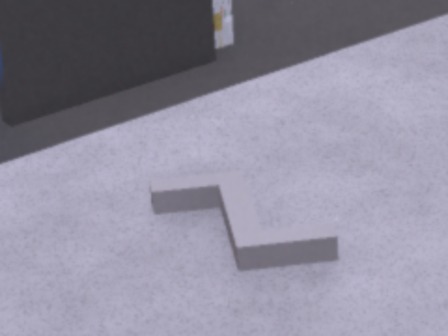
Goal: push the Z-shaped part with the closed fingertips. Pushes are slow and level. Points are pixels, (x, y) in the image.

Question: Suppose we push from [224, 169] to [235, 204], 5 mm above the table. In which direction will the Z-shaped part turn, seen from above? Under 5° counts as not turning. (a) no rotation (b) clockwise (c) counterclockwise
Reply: a
